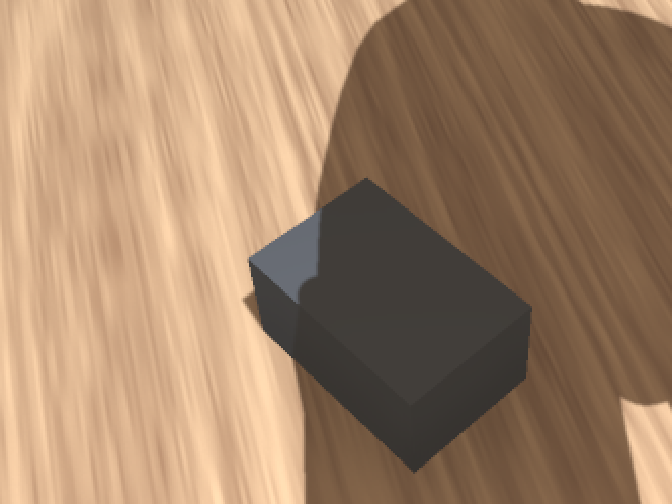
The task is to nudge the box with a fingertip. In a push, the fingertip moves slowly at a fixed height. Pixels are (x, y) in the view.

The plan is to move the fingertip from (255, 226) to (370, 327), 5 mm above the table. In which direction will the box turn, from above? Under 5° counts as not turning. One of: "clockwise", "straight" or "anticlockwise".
straight
